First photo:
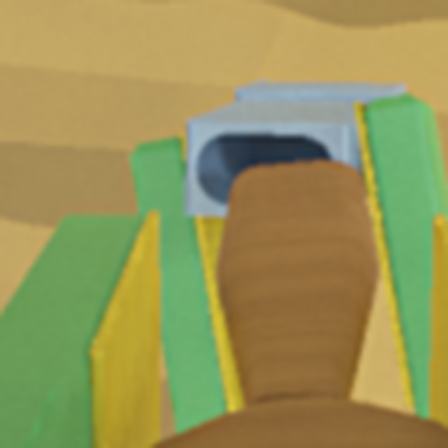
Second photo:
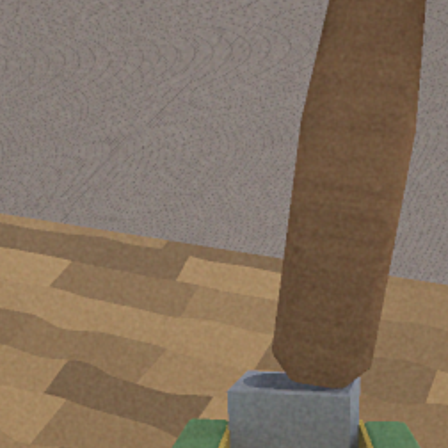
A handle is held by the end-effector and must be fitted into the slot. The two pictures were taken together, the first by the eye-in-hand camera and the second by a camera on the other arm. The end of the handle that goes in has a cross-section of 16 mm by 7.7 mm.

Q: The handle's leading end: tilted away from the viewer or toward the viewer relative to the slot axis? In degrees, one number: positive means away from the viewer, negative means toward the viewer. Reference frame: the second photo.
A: 6
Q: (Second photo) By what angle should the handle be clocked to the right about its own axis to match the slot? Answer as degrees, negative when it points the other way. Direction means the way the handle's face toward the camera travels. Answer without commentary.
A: -6
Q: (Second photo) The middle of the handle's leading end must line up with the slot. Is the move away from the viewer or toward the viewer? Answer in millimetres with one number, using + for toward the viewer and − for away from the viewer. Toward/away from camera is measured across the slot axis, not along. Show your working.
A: The second photo: leading end at (317,380), slot at (294,381)
The first photo: leading end at (297,188), slot at (264,170)
Let g be the gap along the axis, d the offset away from the second photo's camera, and s the offset to the right in the second photo
s ≈ 3.7 mm
In the second photo it looks 0.1 mm out along the axis: 0.96 g + 0.28 d = 0.1
In the first photo it looks 3.9 mm across the axis (down is positive): -0.93 d + 0.38 s = 3.9
Solving: g = 0.9 mm, d = -2.7 mm
Final answer: -2.7
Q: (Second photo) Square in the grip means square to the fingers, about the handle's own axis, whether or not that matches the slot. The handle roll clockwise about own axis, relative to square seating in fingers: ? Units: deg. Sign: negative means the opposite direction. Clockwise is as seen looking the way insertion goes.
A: -6
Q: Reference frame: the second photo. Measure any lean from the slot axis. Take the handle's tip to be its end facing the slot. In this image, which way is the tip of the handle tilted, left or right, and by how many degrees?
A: Left, 8 degrees
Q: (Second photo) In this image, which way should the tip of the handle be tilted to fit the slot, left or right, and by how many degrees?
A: Right, 8 degrees
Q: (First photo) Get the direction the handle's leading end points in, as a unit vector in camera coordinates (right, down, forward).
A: [0.09, -0.21, 0.97]
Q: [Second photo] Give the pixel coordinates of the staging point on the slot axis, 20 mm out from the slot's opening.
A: (292,260)
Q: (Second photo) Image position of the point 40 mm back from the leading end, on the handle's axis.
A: (359,117)
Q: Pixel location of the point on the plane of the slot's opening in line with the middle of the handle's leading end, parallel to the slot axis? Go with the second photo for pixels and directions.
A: (317,386)
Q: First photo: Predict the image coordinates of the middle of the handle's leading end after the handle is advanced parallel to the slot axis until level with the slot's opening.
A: (298,187)
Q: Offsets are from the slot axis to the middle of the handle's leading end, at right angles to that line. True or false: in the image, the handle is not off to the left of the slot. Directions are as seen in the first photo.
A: True
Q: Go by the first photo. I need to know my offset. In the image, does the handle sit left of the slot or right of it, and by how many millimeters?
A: Right of it, 4.2 mm
